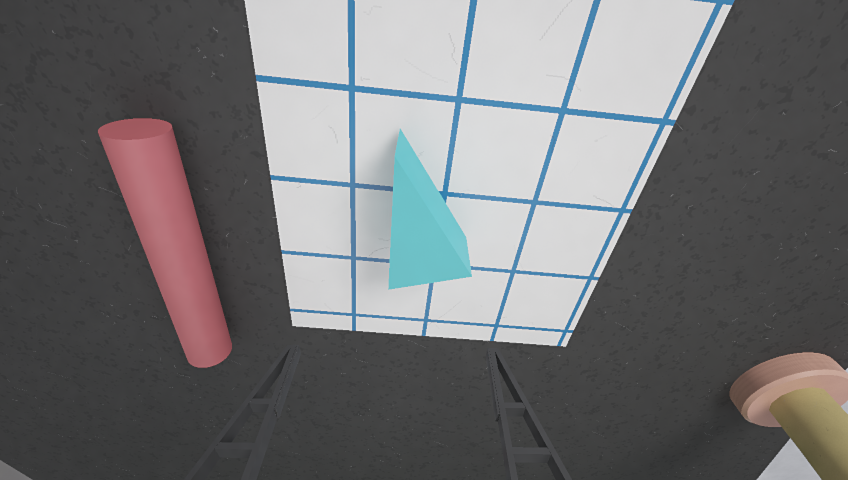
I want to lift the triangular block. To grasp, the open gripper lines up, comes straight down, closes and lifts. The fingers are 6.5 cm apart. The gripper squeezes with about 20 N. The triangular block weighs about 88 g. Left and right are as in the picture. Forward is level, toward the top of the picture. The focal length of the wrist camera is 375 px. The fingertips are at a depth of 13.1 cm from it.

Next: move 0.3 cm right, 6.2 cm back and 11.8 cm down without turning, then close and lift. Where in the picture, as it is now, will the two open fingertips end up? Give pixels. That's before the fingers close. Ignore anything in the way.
[367, 269] and [460, 271]

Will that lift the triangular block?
No
